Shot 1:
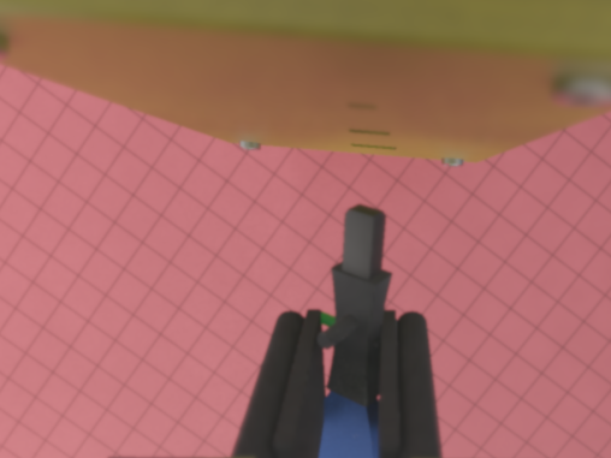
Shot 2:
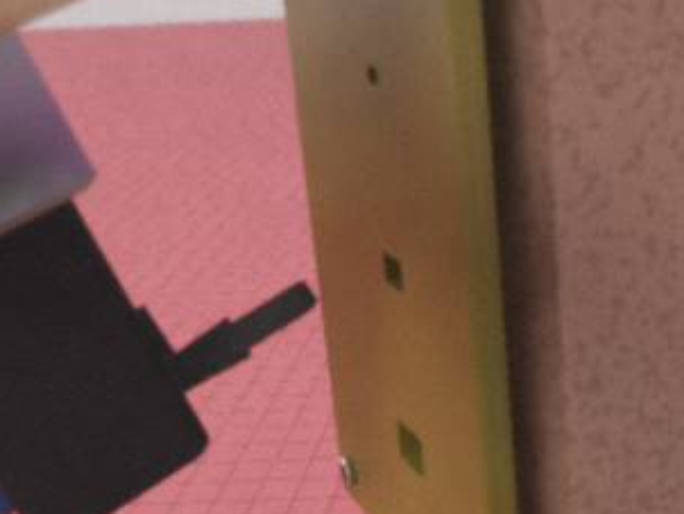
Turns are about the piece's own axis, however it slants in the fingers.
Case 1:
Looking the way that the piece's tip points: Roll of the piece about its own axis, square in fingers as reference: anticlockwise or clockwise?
Anticlockwise
